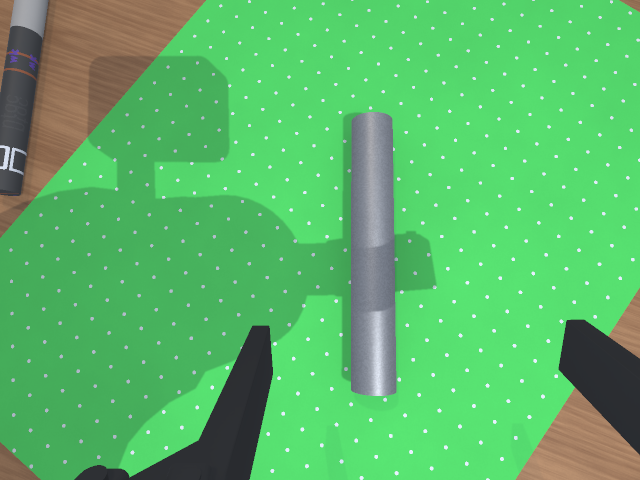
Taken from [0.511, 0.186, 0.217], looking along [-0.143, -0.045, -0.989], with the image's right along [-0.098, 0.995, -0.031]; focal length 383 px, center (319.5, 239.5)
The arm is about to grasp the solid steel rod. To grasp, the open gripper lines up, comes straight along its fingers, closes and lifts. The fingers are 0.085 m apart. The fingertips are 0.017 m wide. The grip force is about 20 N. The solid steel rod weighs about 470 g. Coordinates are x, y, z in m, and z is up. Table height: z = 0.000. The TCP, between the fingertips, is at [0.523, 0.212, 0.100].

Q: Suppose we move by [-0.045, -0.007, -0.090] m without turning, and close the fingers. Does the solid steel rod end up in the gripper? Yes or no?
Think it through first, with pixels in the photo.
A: Open fingertips: [293, 242] and [450, 238]
Their height above the table: 0.010 m
Way in: clear.
The fingers overlap it by 0.018 m from their tips.
Width at the pads: 0.023 m
Once gripped, the pads press on it head-on.
Weight: about 470 g
Center of mass: [372, 249]
The pads can hold that.
Answer: Yes
